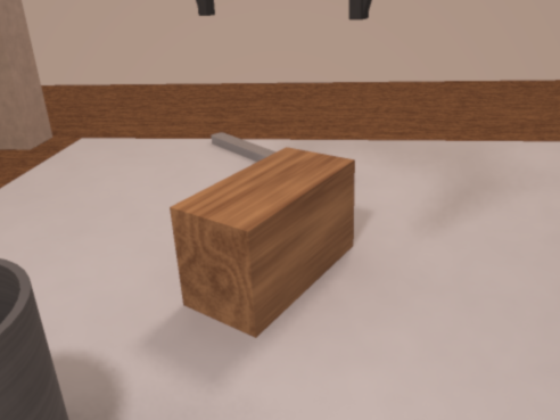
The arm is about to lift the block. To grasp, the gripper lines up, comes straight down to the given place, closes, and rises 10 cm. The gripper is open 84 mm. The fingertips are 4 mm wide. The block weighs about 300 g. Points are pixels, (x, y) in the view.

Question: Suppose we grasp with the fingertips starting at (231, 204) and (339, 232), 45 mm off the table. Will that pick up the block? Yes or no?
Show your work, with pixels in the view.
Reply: Way in: clear.
The fingers overlap it by 25 mm from their tips.
Width at the pads: 58 mm
Once gripped, the pads press on it head-on.
Weight: about 300 g
Center of mass: (273, 229), 1 mm horizontally from the middle of where it's gripped
The pads can hold that.
Answer: Yes
